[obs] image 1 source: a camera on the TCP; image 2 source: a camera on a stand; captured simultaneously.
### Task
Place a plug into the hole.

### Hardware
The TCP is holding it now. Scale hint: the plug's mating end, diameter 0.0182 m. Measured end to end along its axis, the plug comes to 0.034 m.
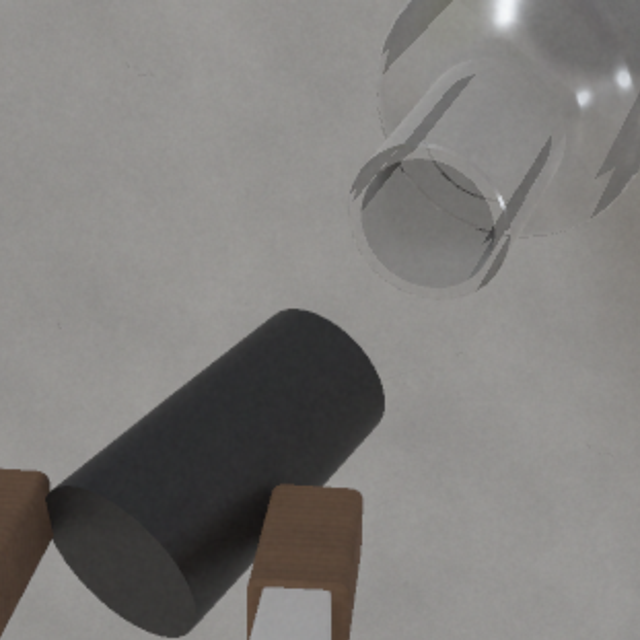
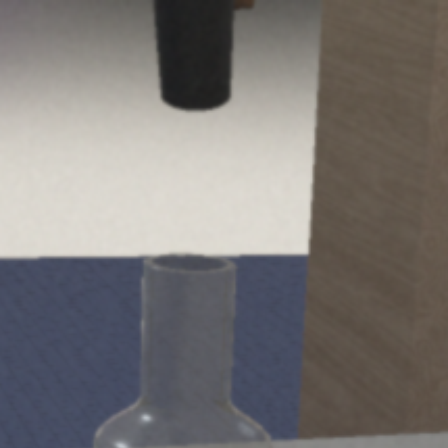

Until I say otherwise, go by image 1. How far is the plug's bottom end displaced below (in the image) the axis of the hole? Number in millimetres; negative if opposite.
0.0

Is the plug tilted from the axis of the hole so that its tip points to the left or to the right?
right

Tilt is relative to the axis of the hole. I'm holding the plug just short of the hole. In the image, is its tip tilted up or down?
Up

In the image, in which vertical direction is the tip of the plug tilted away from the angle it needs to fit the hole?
Up
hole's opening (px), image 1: (427, 225)
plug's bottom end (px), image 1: (323, 372)
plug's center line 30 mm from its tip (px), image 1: (143, 540)
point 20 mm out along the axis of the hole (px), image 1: (380, 291)
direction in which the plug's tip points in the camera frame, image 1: [0.53, -0.61, 0.59]
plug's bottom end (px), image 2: (195, 95)
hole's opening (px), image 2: (190, 262)
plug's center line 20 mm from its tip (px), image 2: (193, 15)
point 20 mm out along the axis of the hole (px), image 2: (192, 181)
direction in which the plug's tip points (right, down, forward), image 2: [-0.04, 0.78, 0.63]
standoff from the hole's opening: 40.3 mm
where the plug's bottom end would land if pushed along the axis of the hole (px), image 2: (190, 262)
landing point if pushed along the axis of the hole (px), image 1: (427, 224)
